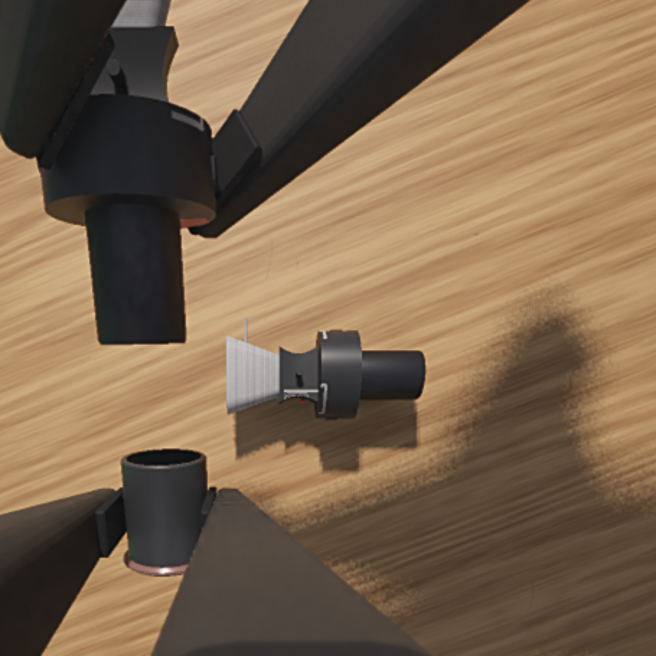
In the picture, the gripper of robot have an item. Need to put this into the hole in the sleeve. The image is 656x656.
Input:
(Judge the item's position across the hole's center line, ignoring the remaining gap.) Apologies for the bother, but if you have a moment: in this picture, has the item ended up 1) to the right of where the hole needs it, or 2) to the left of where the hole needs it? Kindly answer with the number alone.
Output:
2

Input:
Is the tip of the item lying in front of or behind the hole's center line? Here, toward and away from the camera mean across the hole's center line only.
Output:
in front

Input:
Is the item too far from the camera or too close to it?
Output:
Too close to the camera, by 12.3 mm.

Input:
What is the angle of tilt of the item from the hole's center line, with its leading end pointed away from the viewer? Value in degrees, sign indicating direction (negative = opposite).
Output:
0
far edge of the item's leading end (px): (143, 344)

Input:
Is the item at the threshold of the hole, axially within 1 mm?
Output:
no
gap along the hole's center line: 2.79 cm
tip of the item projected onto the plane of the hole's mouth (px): (152, 468)
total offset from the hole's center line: 1.27 cm
